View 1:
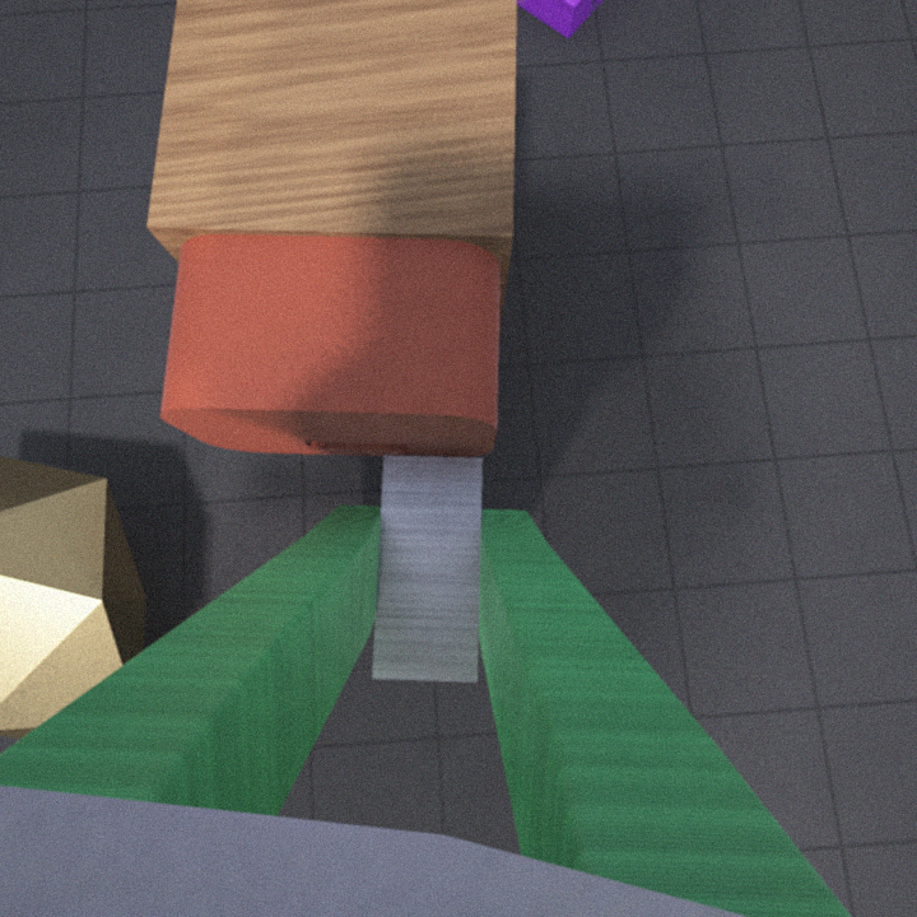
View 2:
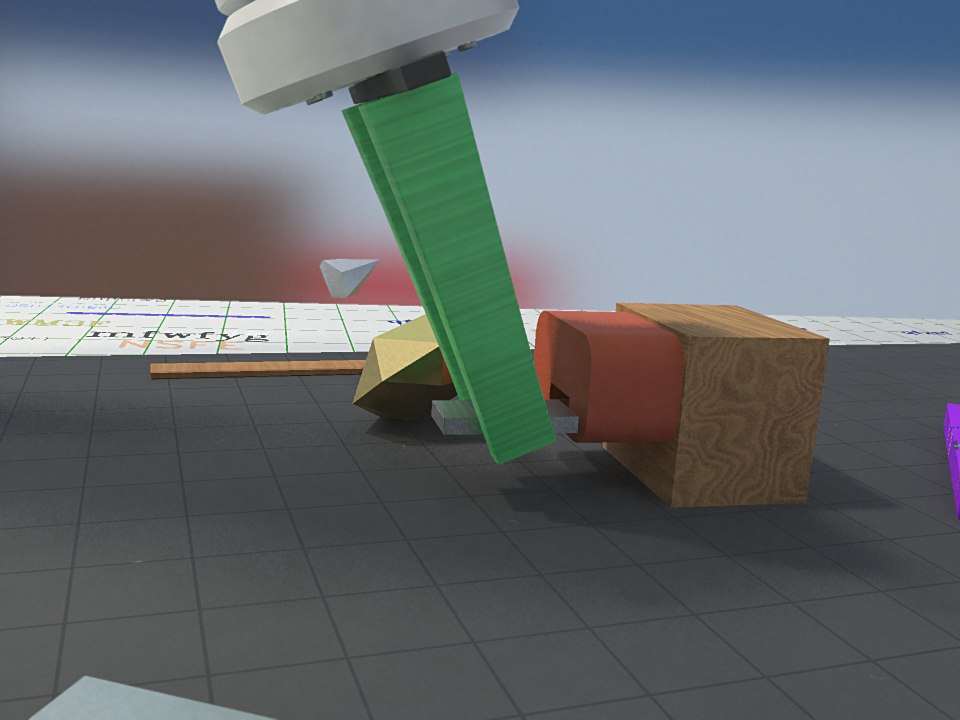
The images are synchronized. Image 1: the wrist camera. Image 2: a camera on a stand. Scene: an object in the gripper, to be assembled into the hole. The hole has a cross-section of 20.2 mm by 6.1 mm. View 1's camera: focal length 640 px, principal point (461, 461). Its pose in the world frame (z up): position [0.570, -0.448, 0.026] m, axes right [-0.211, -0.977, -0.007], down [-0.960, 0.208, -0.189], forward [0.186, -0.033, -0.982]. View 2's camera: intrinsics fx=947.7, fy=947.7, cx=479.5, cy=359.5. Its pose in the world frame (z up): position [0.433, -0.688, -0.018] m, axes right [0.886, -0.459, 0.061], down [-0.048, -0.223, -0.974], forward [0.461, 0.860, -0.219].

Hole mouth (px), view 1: (357, 446)
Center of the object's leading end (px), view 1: (433, 458)
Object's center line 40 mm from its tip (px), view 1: (426, 666)
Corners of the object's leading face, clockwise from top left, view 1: (383, 454), (482, 457), (481, 461), (387, 459)
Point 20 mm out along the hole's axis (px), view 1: (351, 547)
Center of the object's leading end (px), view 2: (568, 415)
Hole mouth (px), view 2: (559, 398)
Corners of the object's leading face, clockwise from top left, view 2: (559, 399), (579, 416), (577, 432), (558, 415)
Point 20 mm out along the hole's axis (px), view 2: (500, 398)
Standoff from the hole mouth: 1.7 mm
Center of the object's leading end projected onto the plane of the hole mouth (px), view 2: (573, 415)
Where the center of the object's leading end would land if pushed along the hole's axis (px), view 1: (434, 449)
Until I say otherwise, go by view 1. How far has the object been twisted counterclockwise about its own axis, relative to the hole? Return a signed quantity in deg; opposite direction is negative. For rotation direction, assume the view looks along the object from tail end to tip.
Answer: 0
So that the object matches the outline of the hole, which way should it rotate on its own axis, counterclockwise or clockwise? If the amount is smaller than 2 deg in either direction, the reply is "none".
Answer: none
